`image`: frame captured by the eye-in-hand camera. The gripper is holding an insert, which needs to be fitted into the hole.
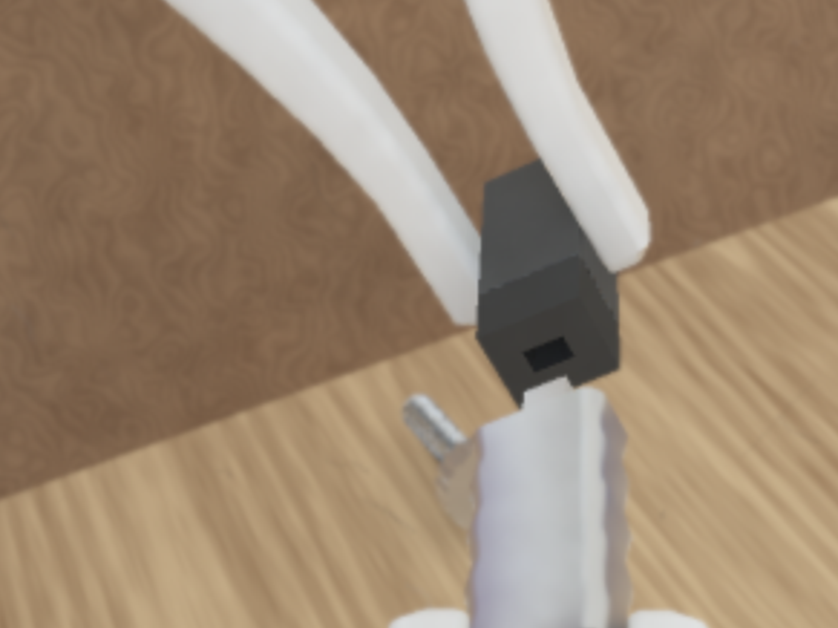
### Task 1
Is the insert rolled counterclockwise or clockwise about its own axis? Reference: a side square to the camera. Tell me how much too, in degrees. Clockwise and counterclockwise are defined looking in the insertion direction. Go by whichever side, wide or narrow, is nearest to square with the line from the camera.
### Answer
counterclockwise, 26°
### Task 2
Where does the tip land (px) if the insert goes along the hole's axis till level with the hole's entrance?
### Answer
[551, 216]
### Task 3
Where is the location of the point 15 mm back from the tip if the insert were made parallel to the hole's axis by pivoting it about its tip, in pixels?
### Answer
[549, 509]
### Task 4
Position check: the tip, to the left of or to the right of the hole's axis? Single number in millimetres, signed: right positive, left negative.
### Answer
0.2
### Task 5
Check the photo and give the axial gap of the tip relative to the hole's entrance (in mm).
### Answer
27.3 mm
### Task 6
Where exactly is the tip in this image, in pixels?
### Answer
[550, 393]
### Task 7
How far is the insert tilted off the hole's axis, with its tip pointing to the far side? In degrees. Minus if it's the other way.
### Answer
0
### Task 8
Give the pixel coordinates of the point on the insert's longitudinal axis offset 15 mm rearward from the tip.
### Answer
[549, 509]
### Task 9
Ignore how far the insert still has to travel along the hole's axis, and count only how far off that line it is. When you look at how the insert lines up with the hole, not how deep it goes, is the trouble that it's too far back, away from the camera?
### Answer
No
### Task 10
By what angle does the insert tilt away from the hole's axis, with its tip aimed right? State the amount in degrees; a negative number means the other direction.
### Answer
0
